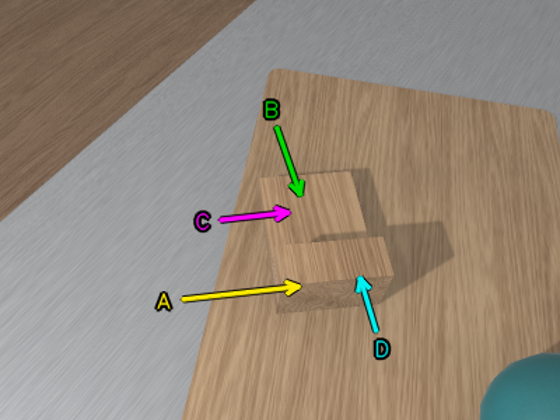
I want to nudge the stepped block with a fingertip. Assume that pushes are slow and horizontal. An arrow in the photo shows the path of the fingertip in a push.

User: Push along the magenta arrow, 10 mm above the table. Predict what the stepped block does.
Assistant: It slides, and turns clockwise by about 20° (seen from above).
